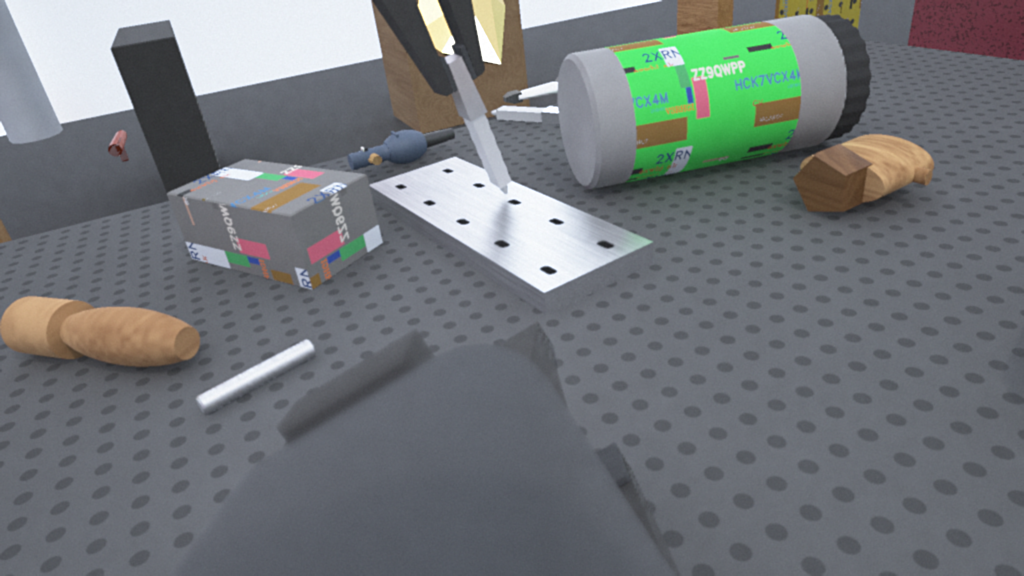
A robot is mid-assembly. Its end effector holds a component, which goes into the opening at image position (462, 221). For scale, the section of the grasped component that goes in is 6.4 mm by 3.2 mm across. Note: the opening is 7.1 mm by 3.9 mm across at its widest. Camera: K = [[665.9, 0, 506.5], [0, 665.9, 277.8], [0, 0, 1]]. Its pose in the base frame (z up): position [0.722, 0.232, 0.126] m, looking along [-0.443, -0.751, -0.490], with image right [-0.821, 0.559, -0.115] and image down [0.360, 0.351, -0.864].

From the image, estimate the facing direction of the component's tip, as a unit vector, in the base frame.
[-0.27, 0.00, -0.96]
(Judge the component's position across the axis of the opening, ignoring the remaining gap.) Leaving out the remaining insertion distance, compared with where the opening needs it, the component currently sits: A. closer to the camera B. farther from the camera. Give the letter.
B
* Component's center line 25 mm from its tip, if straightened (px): (498, 140)
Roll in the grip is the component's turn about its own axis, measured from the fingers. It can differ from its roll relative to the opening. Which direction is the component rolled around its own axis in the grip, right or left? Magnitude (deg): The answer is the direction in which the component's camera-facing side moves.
Unclear from this view: somewhere between 19 deg left and 15 deg right. I'd look again from closer, or from another side.
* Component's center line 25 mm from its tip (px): (486, 146)
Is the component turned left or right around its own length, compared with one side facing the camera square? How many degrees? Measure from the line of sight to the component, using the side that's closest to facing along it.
Unclear from this view: probably between 3 deg left and 31 deg right. I'd look again from closer, or from another side.
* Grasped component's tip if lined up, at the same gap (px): (462, 217)
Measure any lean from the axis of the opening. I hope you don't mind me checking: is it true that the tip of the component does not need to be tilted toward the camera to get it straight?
No
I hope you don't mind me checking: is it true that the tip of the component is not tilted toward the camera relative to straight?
Yes
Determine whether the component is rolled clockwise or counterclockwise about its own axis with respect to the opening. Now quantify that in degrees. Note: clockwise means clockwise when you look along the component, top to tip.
Can't tell exactly from this view: somewhere between 18 deg clockwise and 15 deg counterclockwise. I'd look again from closer, or from another side.
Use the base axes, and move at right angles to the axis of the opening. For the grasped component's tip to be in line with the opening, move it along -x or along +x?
+x
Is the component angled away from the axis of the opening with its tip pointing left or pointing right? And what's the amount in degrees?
13 deg right
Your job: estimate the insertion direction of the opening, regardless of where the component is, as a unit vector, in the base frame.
[0.00, 0.00, -1.00]
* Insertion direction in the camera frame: [0.11, 0.86, 0.49]
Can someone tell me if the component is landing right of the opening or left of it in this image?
It's landing right of it.
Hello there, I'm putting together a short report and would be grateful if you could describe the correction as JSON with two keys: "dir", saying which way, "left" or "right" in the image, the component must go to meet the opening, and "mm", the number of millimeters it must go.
{"dir": "left", "mm": 20.4}
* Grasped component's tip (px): (505, 193)
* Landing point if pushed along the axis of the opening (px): (506, 197)
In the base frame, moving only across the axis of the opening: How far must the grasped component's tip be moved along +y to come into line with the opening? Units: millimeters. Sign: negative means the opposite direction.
8.0
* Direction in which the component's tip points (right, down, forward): [0.33, 0.73, 0.59]
